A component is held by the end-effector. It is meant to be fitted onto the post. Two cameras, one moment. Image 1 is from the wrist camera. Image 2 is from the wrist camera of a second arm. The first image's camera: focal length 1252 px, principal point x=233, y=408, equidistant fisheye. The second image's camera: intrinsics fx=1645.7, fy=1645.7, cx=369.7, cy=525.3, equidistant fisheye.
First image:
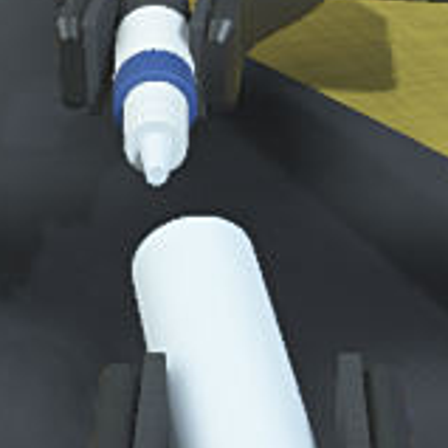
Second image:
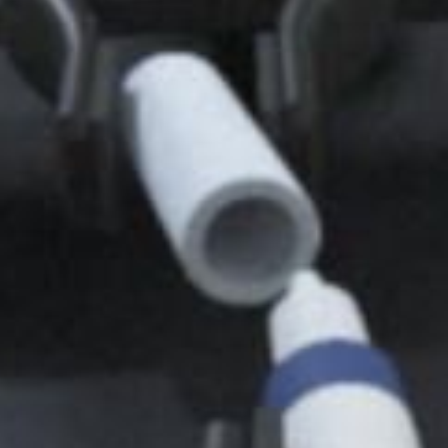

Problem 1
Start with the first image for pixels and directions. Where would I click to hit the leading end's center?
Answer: x=192, y=263
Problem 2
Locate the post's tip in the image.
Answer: x=156, y=175
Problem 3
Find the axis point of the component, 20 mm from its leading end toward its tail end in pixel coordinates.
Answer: x=230, y=404
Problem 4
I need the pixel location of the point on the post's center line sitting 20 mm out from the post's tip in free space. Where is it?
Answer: x=159, y=280
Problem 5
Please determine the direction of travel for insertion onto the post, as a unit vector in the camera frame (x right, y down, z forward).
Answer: [-0.06, -0.65, 0.75]
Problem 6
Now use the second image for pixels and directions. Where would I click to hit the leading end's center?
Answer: x=251, y=241
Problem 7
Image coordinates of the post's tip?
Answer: x=305, y=283
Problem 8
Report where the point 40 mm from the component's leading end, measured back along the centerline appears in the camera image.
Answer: x=173, y=110
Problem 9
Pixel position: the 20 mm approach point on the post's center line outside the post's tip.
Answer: x=278, y=174
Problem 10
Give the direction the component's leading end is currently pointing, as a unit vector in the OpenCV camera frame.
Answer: [0.28, 0.52, -0.81]
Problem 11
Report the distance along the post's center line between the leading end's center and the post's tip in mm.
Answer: 13.0 mm
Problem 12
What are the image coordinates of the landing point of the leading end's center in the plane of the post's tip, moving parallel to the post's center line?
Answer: x=265, y=317
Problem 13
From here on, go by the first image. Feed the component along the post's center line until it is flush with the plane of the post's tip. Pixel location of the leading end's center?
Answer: x=188, y=197
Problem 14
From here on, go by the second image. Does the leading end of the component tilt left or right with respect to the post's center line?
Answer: right
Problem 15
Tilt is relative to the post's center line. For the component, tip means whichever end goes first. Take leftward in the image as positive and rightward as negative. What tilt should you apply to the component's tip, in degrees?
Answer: 8°
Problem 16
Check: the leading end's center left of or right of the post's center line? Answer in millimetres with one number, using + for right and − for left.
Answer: -3.8
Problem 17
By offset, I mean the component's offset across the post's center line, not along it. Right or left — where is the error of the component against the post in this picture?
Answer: Left
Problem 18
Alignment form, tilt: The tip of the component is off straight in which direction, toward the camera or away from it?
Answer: The tip is off straight by 5° toward the camera.
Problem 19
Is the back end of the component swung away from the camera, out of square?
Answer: Yes
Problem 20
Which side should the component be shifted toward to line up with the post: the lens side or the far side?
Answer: the lens side
